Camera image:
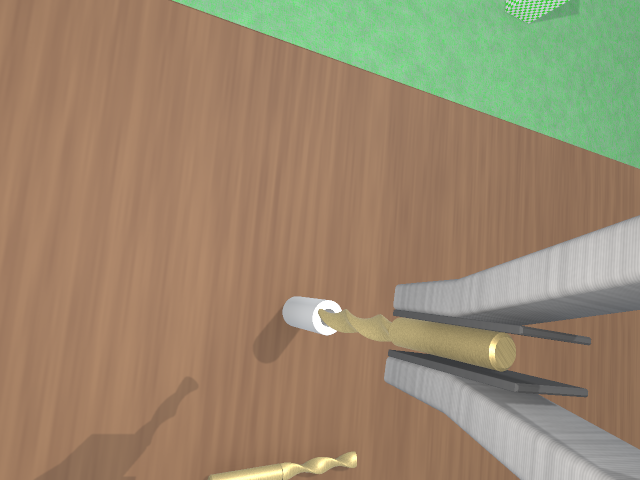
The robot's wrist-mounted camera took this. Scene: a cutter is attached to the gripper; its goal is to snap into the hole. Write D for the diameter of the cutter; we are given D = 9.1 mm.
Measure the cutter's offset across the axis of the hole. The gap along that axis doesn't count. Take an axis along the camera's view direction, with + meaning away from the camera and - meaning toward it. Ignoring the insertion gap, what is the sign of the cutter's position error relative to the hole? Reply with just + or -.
-
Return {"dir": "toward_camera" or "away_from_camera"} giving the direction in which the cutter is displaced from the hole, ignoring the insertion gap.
{"dir": "toward_camera"}
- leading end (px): x=325, y=316
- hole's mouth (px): x=328, y=317
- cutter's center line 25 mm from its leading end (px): x=357, y=323
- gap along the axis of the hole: 40 mm
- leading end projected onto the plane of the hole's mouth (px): x=287, y=309
